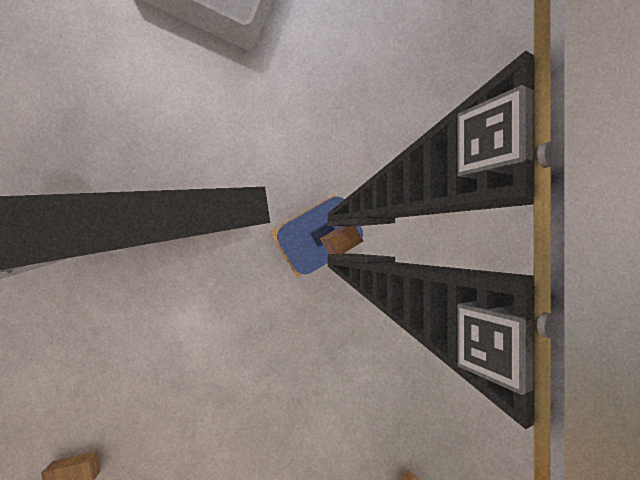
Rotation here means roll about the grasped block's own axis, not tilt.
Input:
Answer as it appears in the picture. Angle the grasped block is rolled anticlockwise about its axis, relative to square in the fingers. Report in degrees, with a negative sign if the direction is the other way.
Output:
30

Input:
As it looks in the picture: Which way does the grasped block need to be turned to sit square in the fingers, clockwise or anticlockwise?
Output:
Clockwise
